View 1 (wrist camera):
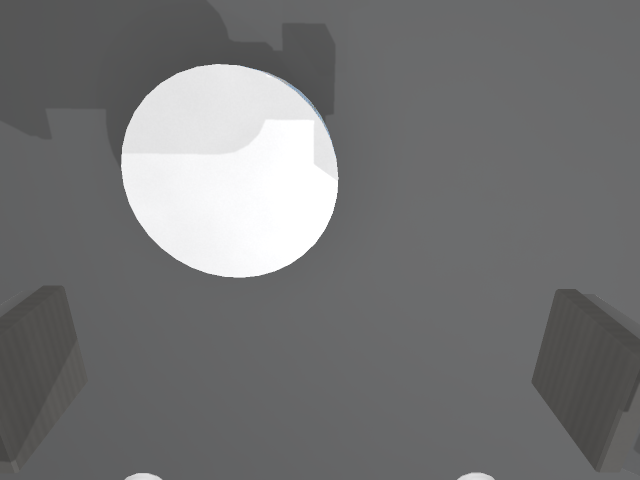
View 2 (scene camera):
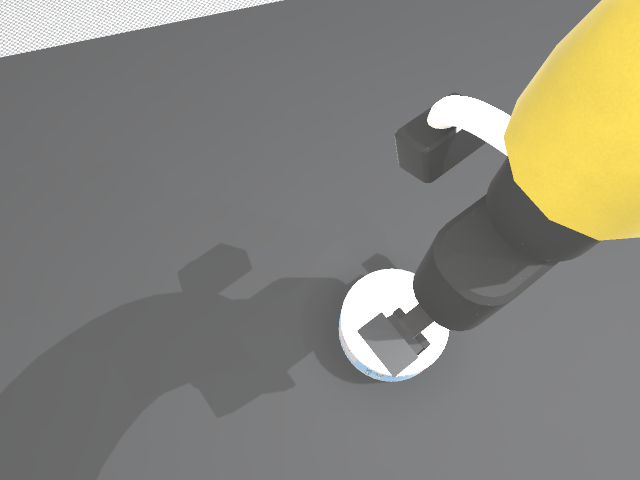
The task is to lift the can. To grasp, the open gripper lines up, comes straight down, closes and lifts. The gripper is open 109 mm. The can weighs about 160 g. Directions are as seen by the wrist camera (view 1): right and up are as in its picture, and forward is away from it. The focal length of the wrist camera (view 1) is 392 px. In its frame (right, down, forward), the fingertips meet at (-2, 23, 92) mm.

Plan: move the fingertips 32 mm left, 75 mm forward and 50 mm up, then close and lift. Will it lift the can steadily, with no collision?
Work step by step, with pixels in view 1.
Open fingertips: (111, 174) and (367, 177)
Their height above the table: 22 mm
Way in: clear.
The fingers overlap it by 13 mm from their tips.
Width at the pads: 84 mm
Once gripped, the pads press on it head-on.
Weight: about 160 g
Center of mass: (238, 172), 0 mm horizontally from the middle of where it's gripped
The pads can hold that.
Answer: Yes.
